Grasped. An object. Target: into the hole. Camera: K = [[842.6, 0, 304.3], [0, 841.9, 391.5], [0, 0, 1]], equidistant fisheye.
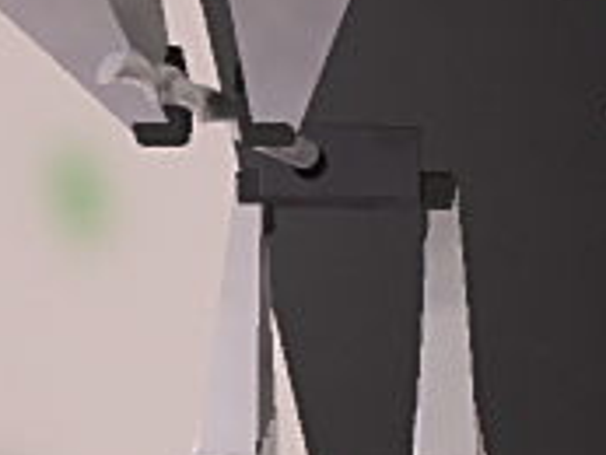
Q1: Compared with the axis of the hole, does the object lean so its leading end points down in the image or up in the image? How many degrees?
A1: Down, 1°
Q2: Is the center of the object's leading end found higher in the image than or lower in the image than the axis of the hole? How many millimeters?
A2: 0 mm
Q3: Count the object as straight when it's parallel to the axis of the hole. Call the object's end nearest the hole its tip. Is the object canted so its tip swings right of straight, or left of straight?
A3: Right
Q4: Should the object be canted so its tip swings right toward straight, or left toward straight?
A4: Left
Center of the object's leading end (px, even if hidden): [304, 154]
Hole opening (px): [309, 163]
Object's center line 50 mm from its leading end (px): [203, 104]
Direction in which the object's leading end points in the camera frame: [0.29, -0.12, 0.95]
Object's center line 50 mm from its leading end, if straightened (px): [263, 105]
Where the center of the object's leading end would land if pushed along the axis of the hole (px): [311, 161]
